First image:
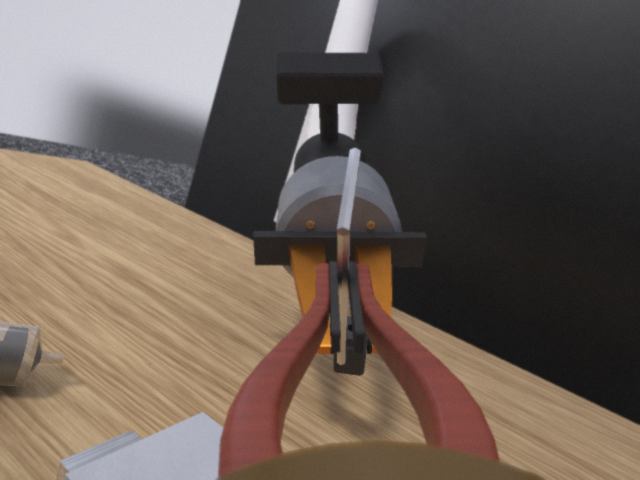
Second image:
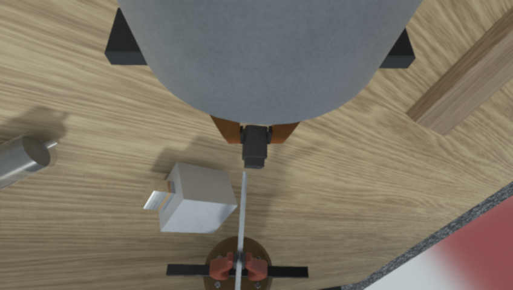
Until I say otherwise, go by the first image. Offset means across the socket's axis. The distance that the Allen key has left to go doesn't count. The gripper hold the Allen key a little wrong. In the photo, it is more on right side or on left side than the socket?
Left side
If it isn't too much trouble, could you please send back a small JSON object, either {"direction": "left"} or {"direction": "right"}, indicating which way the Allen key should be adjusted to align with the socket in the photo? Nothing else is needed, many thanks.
{"direction": "right"}
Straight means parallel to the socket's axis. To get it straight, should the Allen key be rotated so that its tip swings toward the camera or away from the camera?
Toward the camera
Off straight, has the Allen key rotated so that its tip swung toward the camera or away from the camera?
Away from the camera
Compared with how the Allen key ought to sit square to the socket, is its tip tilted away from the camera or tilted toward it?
Away from the camera
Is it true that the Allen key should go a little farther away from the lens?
Yes
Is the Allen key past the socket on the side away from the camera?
No
